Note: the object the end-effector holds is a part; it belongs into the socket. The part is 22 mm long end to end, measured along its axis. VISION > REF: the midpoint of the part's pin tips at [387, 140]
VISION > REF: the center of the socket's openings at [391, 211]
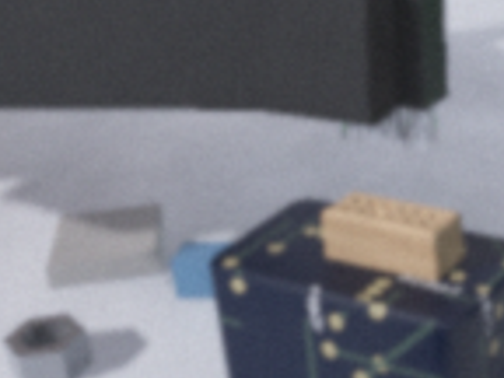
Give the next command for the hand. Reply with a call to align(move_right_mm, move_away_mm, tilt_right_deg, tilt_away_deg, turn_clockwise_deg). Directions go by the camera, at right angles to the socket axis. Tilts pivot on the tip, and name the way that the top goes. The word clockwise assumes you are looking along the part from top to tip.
align(-0.1, -0.1, 0, 0, 0)
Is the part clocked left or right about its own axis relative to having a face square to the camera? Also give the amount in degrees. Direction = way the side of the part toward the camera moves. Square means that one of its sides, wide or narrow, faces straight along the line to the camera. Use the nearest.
left, 33°
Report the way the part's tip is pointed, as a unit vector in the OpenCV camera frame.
[0.04, 0.86, 0.50]
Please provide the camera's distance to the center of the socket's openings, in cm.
15.4 cm
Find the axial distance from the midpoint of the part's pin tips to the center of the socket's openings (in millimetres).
10.7 mm
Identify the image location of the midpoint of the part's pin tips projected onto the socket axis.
[386, 140]
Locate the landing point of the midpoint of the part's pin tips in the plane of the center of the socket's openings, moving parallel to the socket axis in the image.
[391, 211]
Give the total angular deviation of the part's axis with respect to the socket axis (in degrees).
0°
